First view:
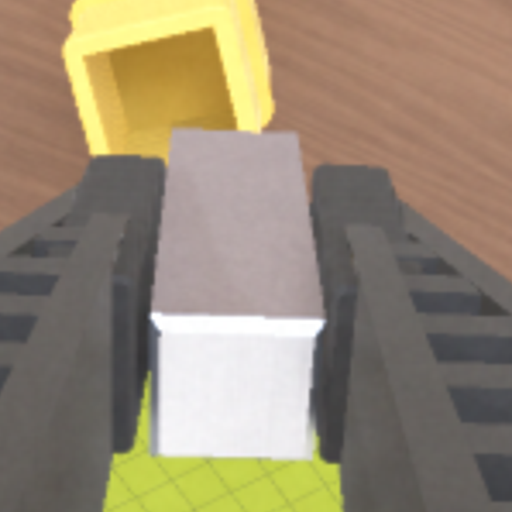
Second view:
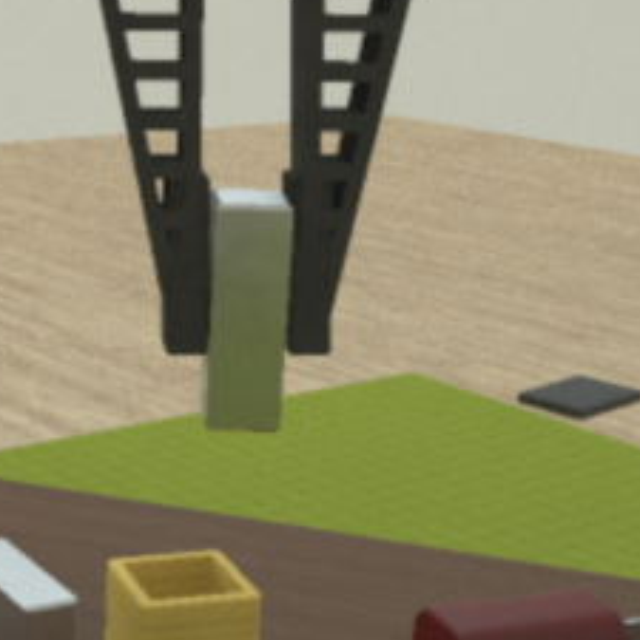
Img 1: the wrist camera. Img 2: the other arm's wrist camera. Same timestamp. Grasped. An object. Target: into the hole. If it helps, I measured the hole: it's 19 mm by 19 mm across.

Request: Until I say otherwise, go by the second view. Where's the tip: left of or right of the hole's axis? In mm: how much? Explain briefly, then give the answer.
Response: Tip at (238, 419), hole at (182, 577)
Gap along the axis ≈ 31.5 mm
Pushed straight in, it lands at (232, 577)
Its miss has a component of 50.3 px right
Scale that way ≈ 5.19 px/mm
Offset = 50.3 / 5.19 = 9.7 mm
Answer: right, 9.7 mm
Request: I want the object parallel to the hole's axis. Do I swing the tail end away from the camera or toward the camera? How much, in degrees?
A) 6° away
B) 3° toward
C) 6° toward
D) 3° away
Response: D
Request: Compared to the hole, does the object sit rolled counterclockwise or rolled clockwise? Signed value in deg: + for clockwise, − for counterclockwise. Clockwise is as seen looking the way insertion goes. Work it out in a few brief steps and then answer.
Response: Across its tip, its midline runs from (206, 419) to (270, 420)
Matched to the hole, that would run from (208, 421) to (268, 418)
So it's rolled about 15° clockwise
Answer: +15
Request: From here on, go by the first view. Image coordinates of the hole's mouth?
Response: (163, 104)
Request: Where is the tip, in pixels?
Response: (232, 185)
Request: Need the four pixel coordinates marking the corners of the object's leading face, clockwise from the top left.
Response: (179, 133), (288, 137), (282, 234), (177, 231)
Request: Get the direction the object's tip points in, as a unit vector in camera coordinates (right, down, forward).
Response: [0.00, -0.43, 0.90]
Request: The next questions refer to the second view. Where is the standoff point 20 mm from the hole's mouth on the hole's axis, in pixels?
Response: (185, 477)
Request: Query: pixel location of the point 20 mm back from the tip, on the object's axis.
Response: (244, 319)
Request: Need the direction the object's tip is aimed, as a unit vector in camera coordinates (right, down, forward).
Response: [-0.04, 0.98, 0.18]
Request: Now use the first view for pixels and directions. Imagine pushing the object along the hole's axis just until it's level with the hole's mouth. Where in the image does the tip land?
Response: (233, 105)
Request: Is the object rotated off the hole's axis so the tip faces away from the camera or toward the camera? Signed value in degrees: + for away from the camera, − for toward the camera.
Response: -3
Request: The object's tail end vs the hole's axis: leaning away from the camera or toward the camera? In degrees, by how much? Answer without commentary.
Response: away, 3°
